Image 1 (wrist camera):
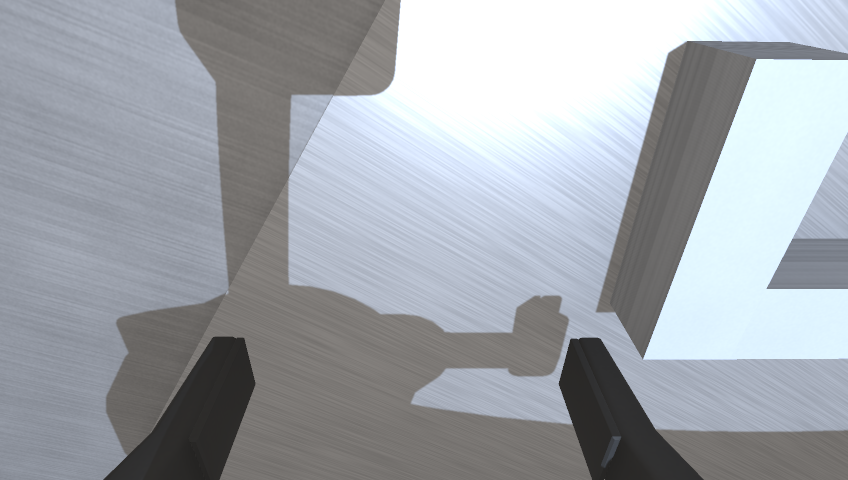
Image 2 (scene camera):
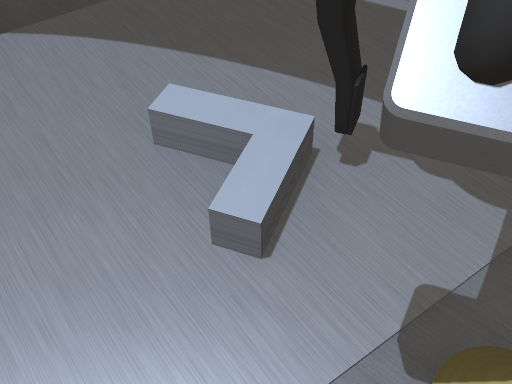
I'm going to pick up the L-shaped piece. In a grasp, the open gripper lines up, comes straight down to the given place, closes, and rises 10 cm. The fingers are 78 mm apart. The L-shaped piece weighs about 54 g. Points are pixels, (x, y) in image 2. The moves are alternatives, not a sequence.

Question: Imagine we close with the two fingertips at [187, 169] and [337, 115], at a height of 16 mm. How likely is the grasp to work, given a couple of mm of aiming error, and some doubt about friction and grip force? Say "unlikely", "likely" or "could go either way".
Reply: likely

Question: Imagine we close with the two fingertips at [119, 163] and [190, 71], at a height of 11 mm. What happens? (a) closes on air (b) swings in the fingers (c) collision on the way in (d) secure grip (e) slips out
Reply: d

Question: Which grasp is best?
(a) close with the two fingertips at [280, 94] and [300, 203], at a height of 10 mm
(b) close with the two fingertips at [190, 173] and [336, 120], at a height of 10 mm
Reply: (b)

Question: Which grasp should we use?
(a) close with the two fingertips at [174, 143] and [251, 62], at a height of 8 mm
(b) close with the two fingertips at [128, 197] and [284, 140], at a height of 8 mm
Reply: (a)

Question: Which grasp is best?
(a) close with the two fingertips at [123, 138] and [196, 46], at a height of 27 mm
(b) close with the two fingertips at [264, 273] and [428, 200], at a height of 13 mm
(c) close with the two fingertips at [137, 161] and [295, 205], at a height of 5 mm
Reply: (c)

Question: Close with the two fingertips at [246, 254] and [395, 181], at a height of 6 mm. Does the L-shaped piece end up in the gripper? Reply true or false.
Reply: false

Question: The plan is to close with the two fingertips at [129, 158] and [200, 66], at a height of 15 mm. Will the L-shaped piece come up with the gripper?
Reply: Yes
